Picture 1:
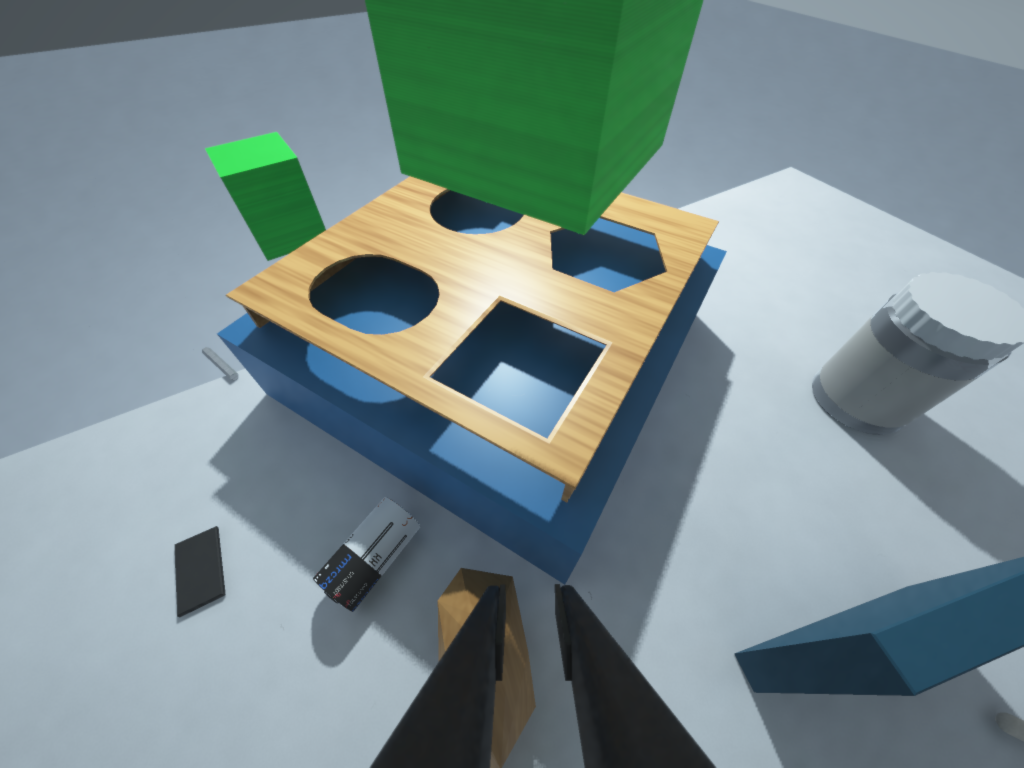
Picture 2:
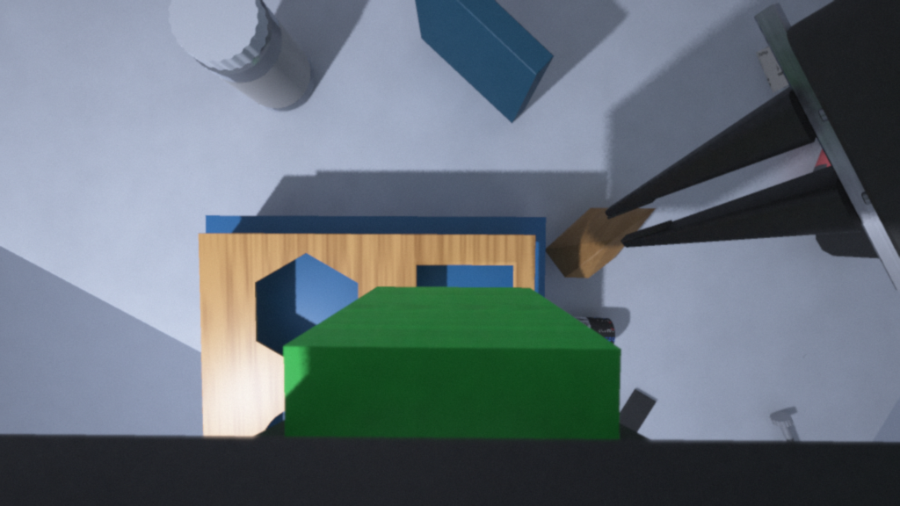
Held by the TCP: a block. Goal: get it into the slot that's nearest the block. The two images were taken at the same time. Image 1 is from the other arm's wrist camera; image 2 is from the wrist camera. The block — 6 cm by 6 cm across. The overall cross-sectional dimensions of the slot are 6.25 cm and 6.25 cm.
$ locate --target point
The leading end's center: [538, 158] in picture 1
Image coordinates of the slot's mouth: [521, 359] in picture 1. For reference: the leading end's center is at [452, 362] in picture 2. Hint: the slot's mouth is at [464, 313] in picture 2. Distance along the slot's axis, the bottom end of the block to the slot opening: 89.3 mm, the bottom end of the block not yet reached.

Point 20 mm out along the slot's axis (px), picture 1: [522, 329]
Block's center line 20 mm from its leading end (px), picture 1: [542, 82]
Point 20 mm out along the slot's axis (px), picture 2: [465, 320]
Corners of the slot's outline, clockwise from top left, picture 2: [415, 264], [513, 265], [512, 361], [415, 361]
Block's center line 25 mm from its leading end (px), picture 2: [452, 388]
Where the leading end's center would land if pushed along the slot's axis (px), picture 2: [453, 314]
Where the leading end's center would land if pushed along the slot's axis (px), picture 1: [527, 349]

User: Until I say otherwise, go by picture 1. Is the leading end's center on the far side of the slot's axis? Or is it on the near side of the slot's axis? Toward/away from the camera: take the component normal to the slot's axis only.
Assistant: Far side

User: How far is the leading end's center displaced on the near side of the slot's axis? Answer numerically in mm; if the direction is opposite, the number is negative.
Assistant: -6.4
